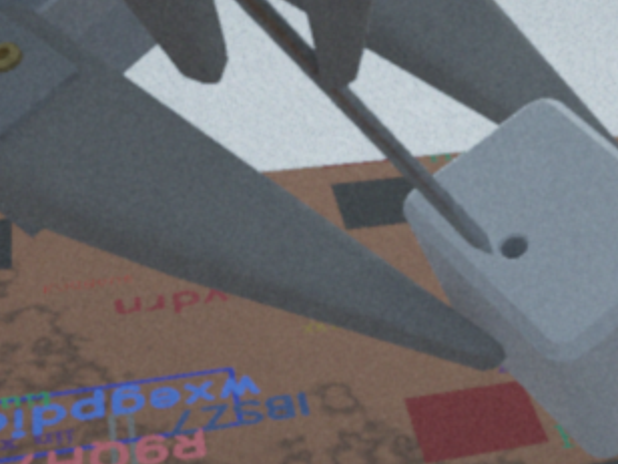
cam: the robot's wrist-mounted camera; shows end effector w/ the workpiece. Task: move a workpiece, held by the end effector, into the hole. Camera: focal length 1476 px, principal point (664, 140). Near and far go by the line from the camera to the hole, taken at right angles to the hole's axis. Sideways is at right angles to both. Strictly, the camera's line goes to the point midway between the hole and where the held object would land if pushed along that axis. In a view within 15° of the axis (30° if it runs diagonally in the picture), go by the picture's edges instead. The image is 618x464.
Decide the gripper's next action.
Swing the workpiece's rear end 12 degrees right, pivoting on its tip. Shift the workpiece 2 mm right and 4 mm away from the camera. Then push it straight in.

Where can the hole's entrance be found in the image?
(513, 246)

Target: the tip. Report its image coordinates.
(492, 253)

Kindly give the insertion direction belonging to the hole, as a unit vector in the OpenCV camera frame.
[0.17, 0.63, 0.76]

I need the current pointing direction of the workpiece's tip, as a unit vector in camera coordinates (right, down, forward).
[0.37, 0.54, 0.76]

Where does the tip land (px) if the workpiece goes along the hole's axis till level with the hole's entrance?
(507, 286)
